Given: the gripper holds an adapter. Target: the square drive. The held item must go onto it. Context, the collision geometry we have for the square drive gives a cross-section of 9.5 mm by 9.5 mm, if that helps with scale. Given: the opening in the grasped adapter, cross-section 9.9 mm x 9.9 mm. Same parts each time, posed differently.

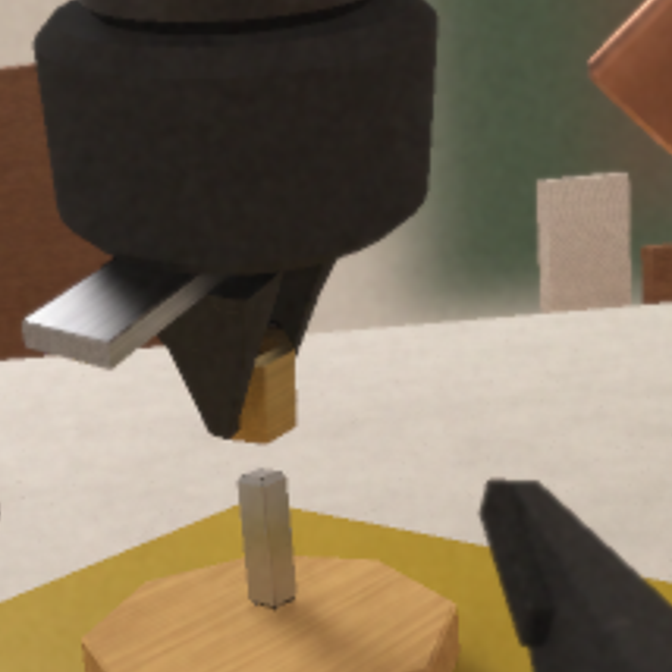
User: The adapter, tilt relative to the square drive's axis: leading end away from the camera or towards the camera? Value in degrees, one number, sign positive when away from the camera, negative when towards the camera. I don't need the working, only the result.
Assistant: 20.7

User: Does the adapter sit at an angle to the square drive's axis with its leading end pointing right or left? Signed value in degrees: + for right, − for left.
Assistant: -2.5

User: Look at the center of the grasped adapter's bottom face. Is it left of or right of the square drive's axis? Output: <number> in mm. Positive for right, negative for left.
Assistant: -0.1

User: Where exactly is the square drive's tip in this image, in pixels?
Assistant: (261, 472)

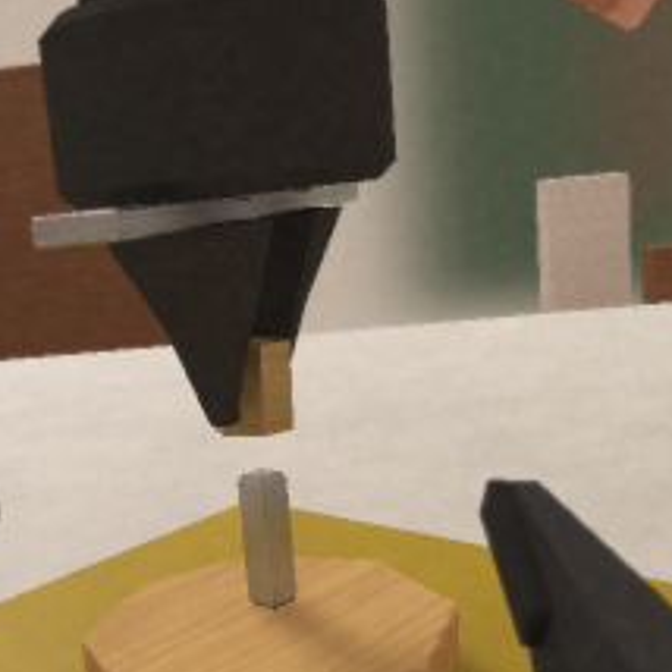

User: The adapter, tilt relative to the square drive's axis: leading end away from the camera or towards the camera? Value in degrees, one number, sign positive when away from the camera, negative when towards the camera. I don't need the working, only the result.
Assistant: -2.5

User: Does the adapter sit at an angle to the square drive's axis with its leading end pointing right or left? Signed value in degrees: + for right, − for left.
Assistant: -2.5

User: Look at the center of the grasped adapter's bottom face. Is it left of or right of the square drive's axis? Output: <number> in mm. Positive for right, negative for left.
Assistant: -1.0

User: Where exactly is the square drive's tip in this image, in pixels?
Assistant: (261, 472)

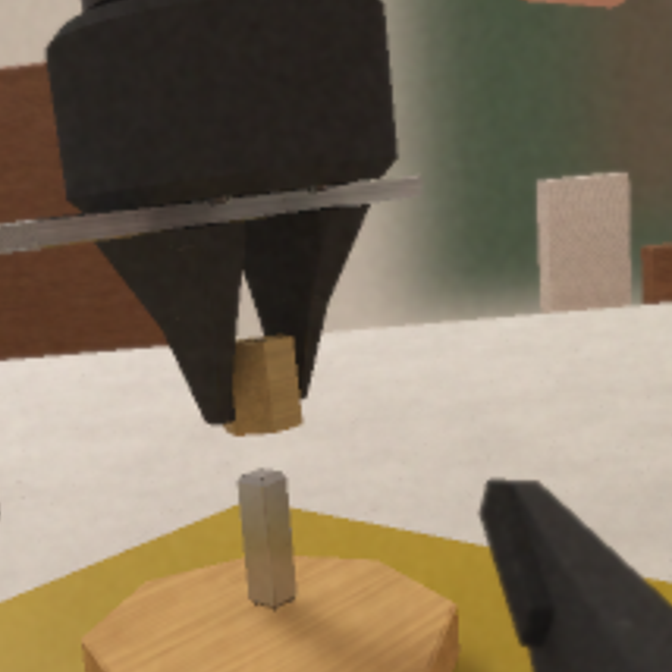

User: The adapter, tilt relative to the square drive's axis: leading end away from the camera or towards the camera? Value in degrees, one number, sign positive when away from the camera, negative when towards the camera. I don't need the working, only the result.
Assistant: -4.3

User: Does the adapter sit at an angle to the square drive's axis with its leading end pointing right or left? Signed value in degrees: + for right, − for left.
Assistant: 1.7

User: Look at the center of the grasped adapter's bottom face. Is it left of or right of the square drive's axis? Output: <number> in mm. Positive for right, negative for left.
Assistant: 1.6

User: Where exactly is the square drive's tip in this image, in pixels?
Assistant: (261, 472)

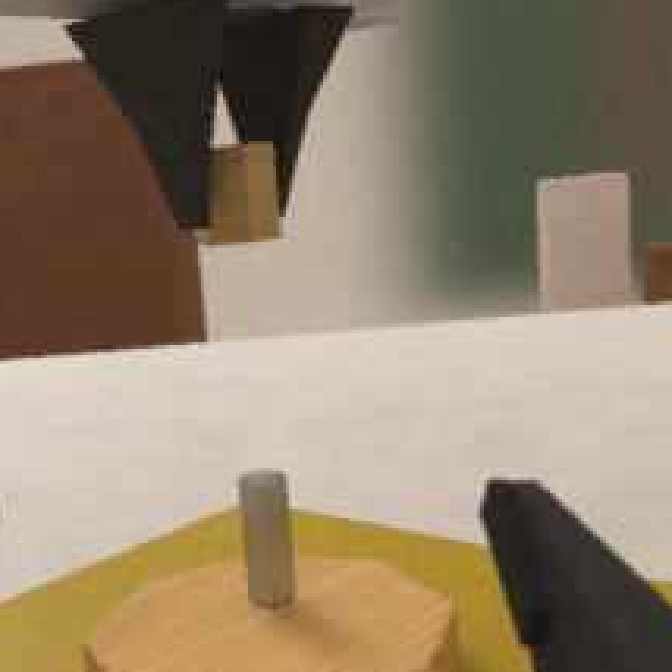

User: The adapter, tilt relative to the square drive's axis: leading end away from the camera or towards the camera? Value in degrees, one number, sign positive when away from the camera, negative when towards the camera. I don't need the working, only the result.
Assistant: 0.0

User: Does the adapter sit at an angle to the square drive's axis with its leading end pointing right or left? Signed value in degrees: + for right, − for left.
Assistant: 0.0

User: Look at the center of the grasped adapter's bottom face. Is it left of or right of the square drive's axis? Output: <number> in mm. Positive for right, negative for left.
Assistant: 0.0

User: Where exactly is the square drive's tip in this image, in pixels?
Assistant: (261, 472)

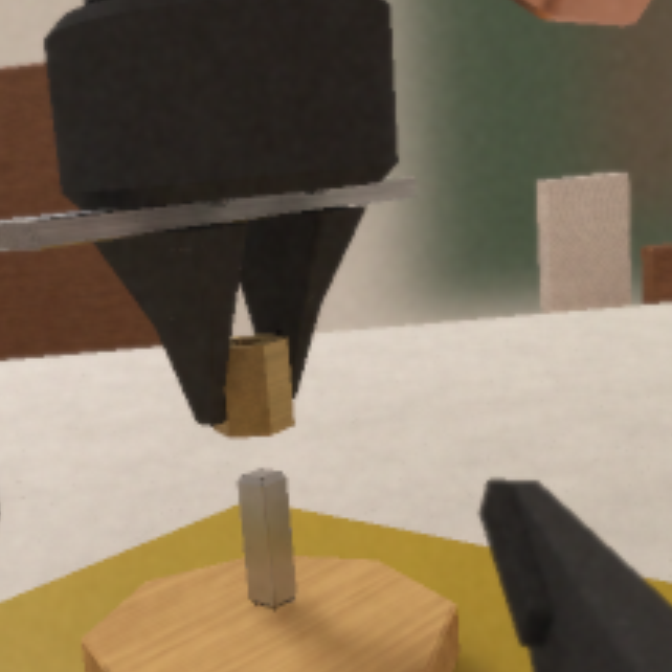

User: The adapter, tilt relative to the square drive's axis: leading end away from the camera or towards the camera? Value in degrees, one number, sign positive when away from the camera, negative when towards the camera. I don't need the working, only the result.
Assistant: 0.0

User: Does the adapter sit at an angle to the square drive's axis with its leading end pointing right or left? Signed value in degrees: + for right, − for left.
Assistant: 0.0

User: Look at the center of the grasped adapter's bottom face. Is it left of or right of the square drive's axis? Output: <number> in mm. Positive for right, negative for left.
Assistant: -0.8

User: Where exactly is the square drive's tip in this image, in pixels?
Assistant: (261, 472)

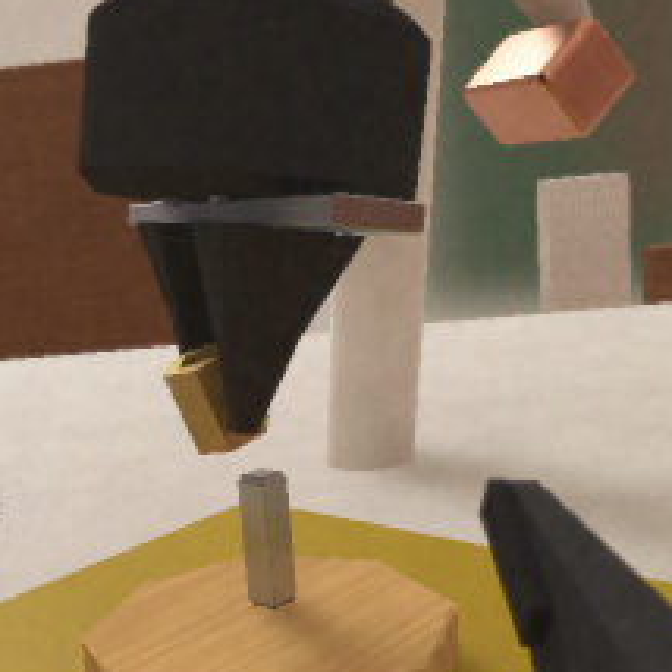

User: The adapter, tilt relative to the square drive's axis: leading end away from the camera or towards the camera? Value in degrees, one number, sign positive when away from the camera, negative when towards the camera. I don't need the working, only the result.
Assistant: 6.6

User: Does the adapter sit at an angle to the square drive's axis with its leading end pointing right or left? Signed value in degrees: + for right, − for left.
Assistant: 17.2

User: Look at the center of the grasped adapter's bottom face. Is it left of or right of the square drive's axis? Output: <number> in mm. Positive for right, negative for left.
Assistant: -5.7

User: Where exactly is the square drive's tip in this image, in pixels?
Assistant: (261, 472)

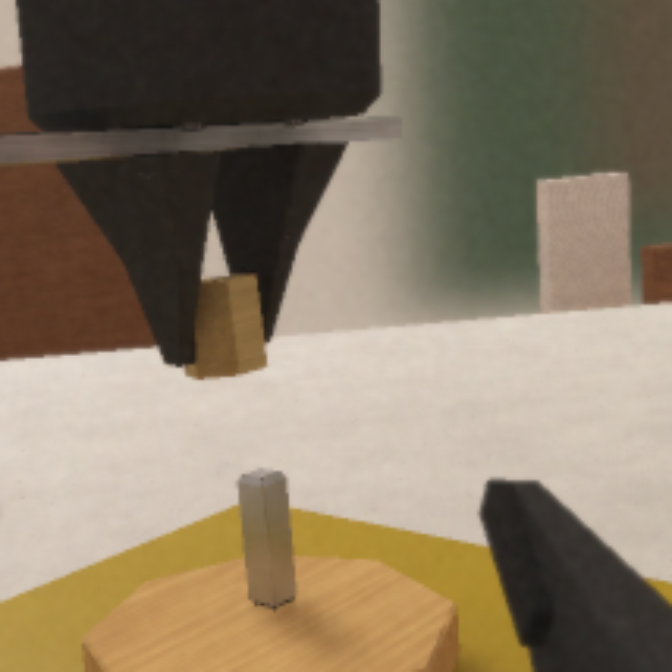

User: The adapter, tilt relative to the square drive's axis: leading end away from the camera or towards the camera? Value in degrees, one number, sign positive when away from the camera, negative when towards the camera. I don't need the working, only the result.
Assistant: -2.0

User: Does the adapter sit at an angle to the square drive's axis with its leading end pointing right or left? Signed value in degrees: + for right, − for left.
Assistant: 2.1

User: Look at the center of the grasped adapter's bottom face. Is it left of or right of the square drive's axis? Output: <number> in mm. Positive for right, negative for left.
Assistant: -6.4

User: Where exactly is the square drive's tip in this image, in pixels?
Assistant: (261, 472)

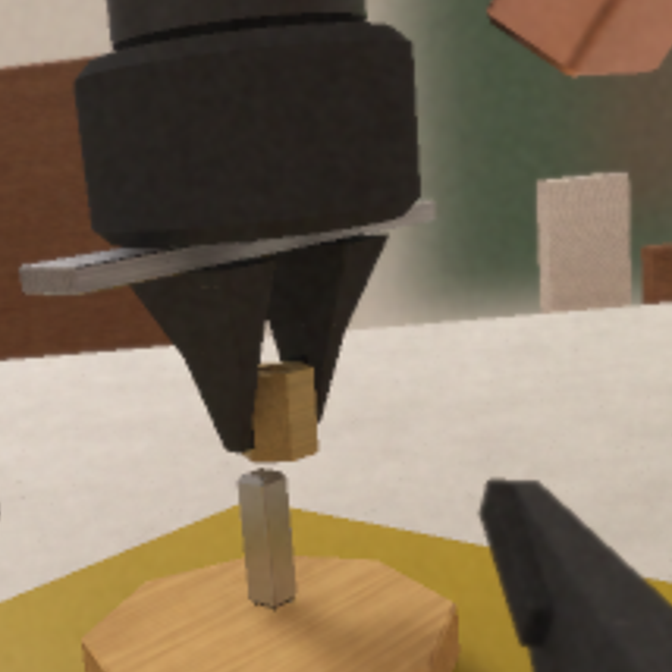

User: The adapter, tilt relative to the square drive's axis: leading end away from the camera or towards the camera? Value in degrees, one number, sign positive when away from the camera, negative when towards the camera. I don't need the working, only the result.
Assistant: -1.1

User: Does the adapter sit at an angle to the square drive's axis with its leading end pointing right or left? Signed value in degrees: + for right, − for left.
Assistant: -1.1

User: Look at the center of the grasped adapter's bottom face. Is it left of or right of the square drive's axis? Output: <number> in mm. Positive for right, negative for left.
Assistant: 5.0

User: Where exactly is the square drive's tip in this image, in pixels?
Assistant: (261, 472)
